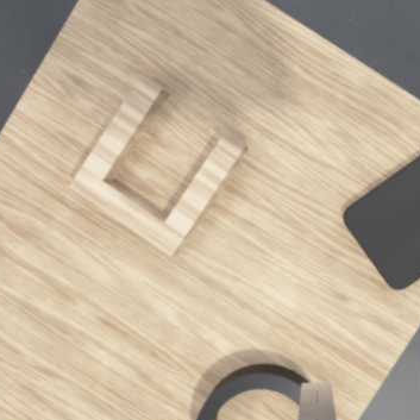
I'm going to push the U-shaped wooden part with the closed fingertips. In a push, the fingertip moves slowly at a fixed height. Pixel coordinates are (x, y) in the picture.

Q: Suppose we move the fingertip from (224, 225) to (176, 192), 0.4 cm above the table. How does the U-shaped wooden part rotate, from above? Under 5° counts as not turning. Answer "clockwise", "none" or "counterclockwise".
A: none

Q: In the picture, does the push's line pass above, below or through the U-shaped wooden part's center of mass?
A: Through it

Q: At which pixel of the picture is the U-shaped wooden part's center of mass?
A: (154, 177)

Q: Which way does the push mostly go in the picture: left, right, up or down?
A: left
